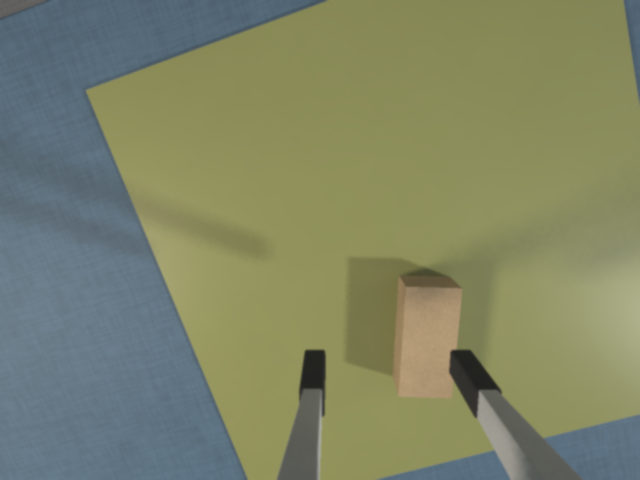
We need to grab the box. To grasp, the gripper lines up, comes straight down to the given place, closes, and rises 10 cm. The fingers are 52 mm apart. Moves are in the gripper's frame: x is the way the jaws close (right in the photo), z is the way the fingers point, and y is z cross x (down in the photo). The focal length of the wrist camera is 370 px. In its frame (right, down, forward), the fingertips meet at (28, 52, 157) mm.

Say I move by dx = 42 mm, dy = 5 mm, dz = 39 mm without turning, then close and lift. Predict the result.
The fingers miss it, and close on air.

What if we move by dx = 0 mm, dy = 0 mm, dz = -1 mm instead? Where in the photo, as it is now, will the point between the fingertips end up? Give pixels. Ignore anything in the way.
(387, 362)

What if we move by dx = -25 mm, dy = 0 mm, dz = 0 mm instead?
(328, 360)

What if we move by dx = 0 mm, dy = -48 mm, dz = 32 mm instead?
(379, 236)

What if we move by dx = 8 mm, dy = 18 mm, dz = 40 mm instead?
(390, 354)
